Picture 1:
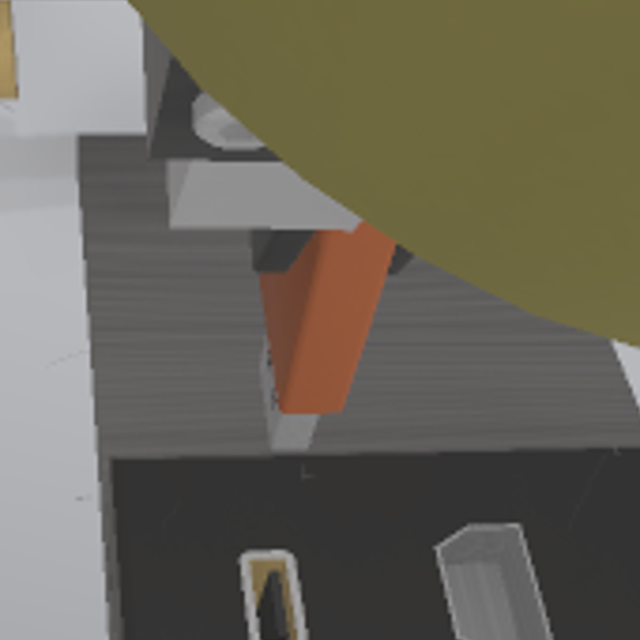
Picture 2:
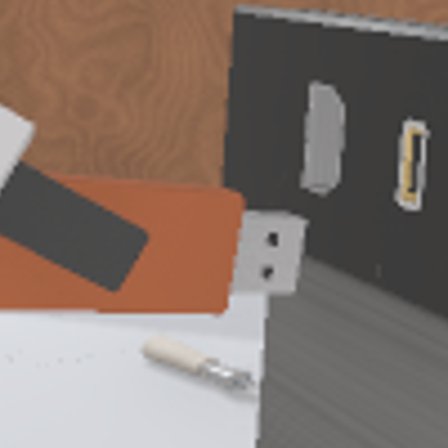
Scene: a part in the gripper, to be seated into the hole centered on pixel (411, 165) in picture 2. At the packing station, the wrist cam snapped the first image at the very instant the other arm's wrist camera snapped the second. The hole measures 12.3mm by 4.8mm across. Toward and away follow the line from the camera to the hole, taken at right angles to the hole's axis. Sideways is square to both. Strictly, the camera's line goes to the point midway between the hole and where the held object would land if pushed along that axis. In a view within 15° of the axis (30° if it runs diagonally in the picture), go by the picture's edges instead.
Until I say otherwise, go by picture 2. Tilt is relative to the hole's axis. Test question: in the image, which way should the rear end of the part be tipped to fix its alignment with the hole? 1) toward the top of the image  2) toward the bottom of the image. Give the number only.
2
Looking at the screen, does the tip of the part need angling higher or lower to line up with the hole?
Higher
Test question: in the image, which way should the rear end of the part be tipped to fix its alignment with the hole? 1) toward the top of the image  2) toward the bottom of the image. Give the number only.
2
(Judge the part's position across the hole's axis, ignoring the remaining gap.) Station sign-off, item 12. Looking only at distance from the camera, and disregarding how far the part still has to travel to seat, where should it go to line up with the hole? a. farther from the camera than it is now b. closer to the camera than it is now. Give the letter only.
b
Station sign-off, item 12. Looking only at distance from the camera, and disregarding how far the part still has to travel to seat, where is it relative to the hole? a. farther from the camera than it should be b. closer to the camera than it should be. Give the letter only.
a
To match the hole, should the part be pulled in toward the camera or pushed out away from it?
Pulled in
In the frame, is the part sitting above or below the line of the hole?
Below
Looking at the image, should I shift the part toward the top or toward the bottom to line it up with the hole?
Shift it toward the top of the image.
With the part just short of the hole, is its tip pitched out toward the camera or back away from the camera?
Back away from the camera
